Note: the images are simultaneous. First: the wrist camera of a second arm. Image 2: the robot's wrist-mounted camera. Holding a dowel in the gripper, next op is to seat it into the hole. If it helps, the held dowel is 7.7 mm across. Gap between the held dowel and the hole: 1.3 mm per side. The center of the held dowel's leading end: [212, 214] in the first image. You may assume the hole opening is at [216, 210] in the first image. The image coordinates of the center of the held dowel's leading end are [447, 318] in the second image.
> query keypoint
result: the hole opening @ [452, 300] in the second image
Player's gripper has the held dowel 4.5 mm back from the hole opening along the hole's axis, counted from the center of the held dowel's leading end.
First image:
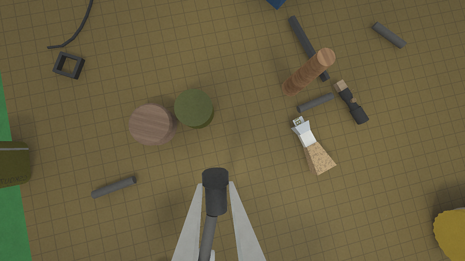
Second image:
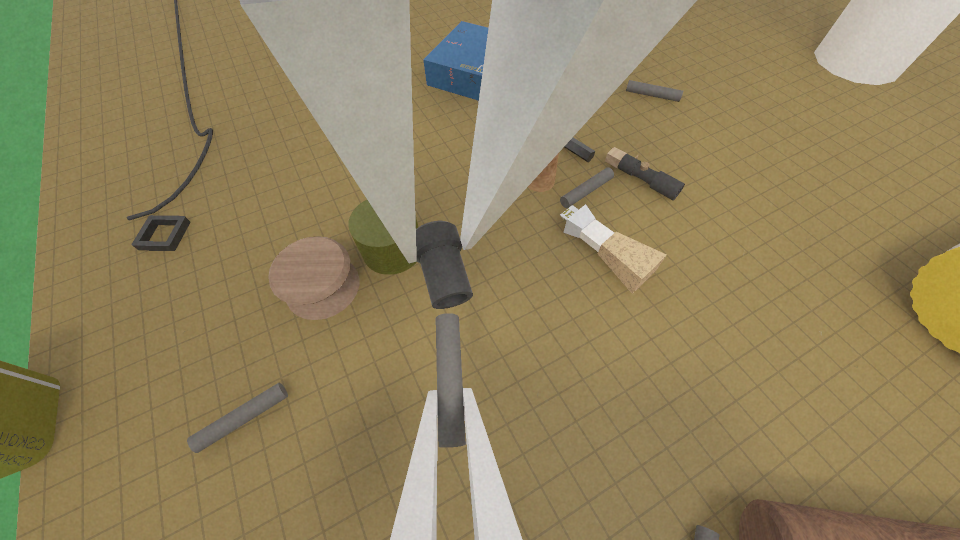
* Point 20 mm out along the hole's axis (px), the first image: [217, 239]
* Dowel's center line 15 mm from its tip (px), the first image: [207, 237]
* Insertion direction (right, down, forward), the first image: [-0.03, -0.99, -0.10]
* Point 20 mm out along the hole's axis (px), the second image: [470, 359]
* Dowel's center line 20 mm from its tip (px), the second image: [449, 378]
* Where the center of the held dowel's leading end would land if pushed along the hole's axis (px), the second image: [443, 305]
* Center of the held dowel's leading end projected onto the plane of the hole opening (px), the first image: [211, 208]
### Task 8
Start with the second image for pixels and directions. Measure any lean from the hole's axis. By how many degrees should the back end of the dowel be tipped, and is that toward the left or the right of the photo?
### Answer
12°, toward the right.
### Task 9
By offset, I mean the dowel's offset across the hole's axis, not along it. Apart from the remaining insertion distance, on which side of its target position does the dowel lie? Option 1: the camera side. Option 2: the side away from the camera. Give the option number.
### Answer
2
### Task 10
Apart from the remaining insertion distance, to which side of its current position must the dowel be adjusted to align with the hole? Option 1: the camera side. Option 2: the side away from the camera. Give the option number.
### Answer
1
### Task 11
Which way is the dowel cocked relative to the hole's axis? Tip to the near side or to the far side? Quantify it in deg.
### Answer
9° to the far side
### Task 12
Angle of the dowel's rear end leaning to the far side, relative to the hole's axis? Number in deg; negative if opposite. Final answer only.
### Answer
-9
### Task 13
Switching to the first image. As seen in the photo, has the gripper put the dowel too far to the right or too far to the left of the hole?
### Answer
It has put it too far to the left.
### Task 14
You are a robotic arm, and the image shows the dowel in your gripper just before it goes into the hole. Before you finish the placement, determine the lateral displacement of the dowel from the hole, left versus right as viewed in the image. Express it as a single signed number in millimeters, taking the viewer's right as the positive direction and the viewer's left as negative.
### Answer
-3.0 mm
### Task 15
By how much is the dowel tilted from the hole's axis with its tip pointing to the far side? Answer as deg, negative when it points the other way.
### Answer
+8
